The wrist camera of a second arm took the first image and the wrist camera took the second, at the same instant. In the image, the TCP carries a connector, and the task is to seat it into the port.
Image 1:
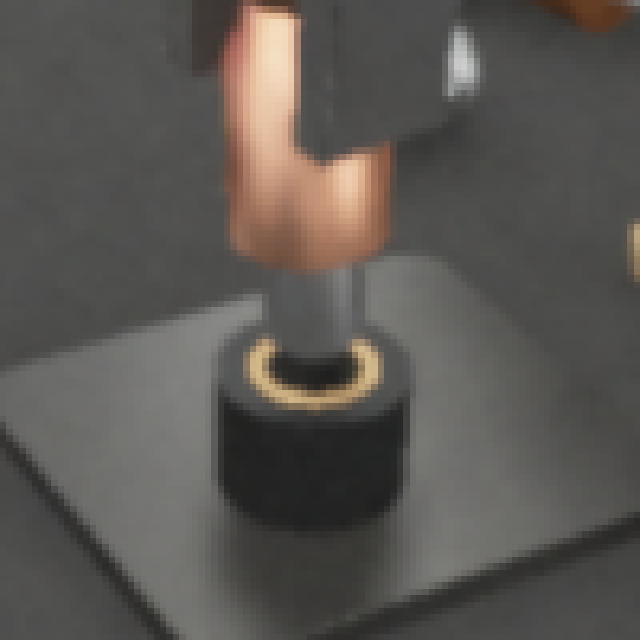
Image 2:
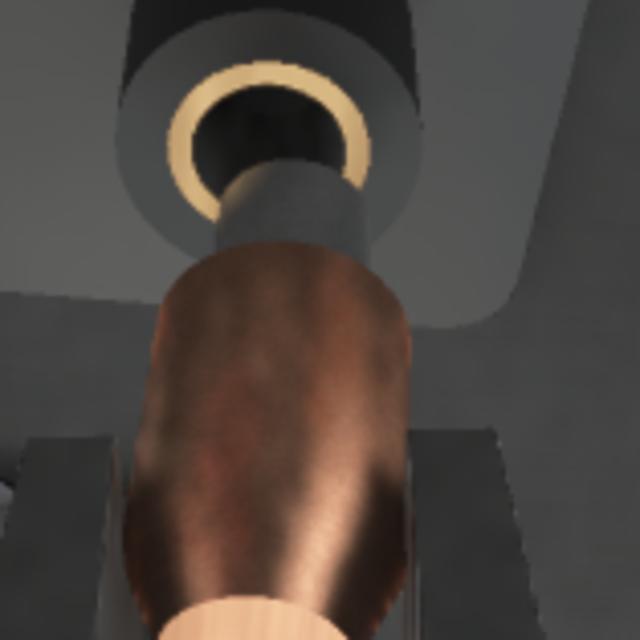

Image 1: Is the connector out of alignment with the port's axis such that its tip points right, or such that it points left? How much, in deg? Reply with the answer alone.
right, 3°

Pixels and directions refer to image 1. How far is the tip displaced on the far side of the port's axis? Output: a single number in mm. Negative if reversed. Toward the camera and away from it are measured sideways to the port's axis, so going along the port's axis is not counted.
-2.4

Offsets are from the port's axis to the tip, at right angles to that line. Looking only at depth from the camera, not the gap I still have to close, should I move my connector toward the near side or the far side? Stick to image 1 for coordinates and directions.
Toward the far side.
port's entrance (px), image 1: (313, 366)
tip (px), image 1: (314, 342)
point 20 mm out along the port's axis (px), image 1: (318, 209)
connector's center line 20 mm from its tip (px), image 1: (308, 178)
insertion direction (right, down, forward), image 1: [-0.04, 0.74, 0.67]
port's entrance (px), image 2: (269, 153)
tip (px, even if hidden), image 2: (295, 210)
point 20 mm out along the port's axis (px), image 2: (264, 330)
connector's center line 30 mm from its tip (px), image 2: (267, 523)
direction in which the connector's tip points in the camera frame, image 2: [0.04, -0.78, 0.62]
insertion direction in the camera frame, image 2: [-0.01, -0.76, 0.65]
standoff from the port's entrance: 4.9 mm
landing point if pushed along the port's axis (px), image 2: (296, 170)
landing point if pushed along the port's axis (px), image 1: (313, 379)

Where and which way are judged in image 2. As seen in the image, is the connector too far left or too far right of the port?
Too far right

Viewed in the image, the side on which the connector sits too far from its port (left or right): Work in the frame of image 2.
Right

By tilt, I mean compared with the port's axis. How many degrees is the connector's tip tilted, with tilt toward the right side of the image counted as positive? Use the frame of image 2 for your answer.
3°

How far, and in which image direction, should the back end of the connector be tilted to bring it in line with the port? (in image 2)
3° to the right
